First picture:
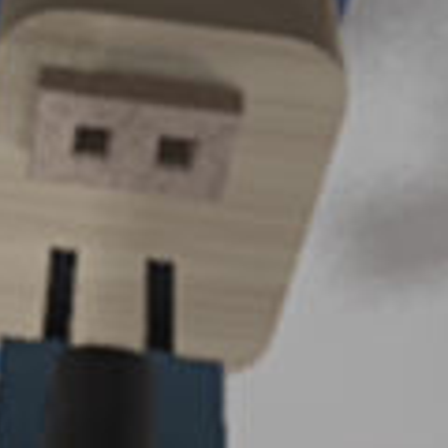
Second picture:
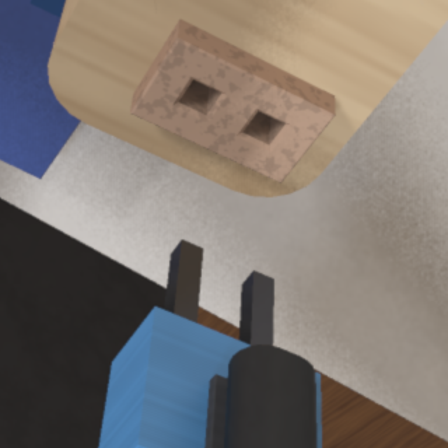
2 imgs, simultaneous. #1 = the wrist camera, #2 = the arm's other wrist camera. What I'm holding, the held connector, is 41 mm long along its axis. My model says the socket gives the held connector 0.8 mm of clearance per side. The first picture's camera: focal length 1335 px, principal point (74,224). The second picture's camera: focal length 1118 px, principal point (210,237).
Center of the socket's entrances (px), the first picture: (132,148)
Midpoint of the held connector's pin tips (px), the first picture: (110,263)
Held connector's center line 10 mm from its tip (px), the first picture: (107,323)
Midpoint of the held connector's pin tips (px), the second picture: (222,266)
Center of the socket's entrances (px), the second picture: (232,115)
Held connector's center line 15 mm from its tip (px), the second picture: (217,343)
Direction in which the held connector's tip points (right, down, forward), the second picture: [0.06, -0.69, 0.73]
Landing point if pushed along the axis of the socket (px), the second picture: (231,144)
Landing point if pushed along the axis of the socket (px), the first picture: (118,117)
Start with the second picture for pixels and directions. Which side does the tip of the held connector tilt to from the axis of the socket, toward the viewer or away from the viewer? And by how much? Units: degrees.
0°
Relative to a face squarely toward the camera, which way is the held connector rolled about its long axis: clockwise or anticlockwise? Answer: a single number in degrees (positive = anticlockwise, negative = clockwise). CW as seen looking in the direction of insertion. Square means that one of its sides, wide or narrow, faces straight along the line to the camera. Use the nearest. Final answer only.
-26
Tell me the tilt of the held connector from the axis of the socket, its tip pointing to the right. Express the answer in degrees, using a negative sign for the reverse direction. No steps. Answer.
0
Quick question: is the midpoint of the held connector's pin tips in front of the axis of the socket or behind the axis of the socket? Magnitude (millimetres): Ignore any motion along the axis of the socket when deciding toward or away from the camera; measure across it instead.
Behind, 6 mm
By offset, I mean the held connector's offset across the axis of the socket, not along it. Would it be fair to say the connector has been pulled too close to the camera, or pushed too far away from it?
pushed
